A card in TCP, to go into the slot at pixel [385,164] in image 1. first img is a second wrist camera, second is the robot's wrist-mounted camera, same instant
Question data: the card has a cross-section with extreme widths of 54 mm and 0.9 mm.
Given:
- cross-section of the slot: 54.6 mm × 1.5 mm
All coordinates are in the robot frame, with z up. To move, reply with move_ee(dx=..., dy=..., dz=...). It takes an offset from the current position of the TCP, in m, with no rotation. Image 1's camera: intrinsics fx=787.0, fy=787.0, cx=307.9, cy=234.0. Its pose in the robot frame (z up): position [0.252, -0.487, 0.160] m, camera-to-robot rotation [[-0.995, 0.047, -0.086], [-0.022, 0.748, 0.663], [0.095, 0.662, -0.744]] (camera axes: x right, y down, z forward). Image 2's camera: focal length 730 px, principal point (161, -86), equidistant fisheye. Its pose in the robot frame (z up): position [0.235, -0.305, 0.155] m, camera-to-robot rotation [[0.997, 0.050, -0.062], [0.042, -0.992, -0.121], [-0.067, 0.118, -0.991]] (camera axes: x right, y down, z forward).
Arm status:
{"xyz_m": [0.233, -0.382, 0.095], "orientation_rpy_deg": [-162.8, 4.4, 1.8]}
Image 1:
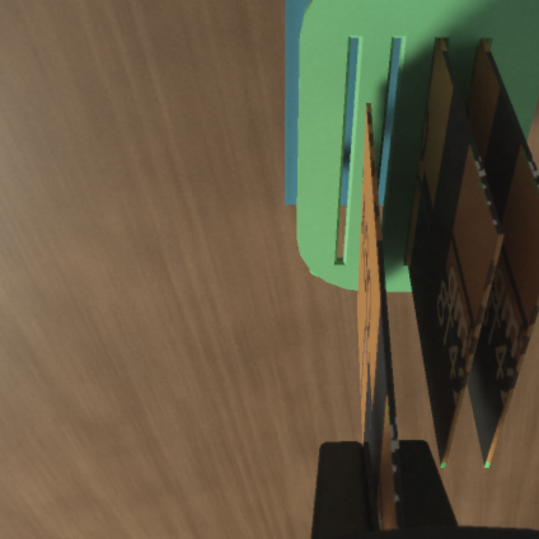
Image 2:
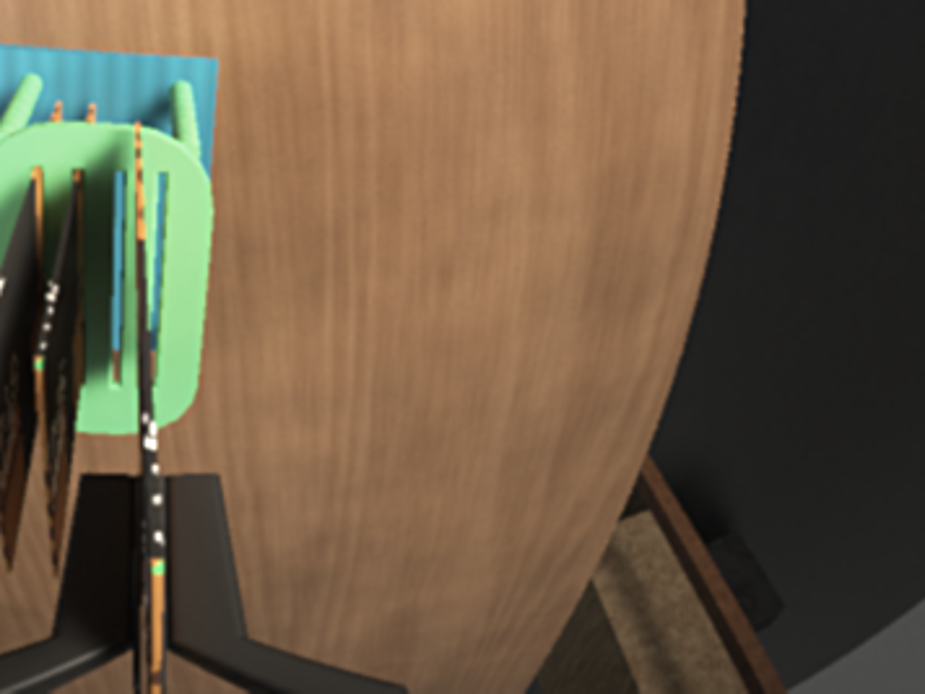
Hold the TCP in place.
move_ee(dx=0.000, dy=0.000, dz=0.000)
